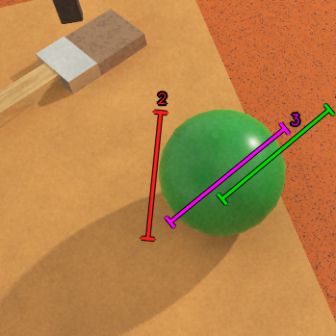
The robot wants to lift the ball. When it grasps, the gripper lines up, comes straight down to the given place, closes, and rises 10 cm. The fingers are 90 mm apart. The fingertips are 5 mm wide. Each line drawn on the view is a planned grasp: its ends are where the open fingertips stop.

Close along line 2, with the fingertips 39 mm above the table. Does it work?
No.
